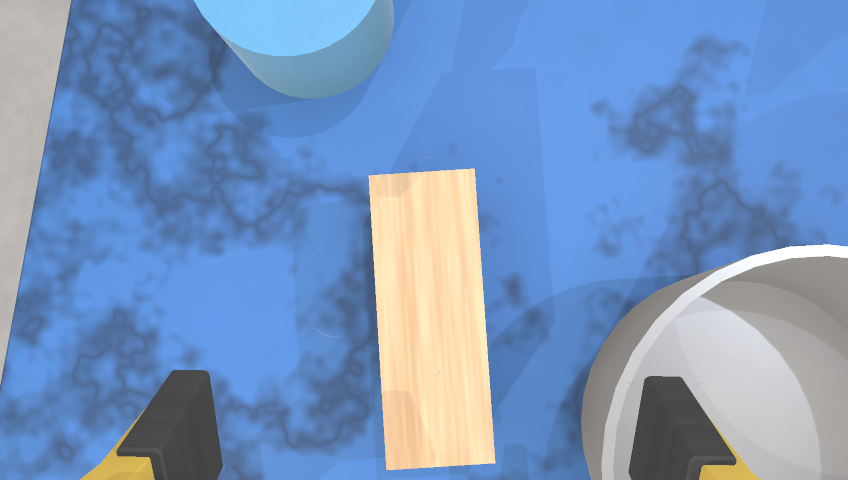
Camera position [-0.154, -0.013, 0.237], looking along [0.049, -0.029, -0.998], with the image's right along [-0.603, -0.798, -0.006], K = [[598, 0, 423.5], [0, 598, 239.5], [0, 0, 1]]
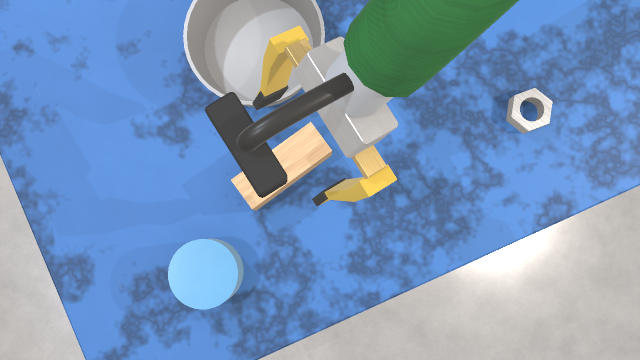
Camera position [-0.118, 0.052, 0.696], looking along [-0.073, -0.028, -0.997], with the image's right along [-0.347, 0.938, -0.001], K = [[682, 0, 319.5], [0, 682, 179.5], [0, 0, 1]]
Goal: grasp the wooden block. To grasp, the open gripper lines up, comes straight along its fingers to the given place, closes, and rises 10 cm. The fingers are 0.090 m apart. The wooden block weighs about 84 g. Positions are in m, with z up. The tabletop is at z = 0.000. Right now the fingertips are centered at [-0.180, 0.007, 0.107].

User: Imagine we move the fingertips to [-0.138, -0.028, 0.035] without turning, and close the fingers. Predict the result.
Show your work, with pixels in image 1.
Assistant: Open fingertips: [302, 207] and [567, 210]
Their height above the table: 0.035 m
Way in: clear.
The fingers overlap it by 0.013 m from their tips.
Width at the pads: 0.035 m
Once gripped, the pads press on it head-on.
Weight: about 84 g
Center of mass: [430, 313]
The pads can hold that.
Answer: It's held firmly, and lifts cleanly.

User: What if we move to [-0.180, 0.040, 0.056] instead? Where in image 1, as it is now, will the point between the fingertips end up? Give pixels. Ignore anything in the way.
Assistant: [336, 449]

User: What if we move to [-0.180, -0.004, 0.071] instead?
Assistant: [458, 368]
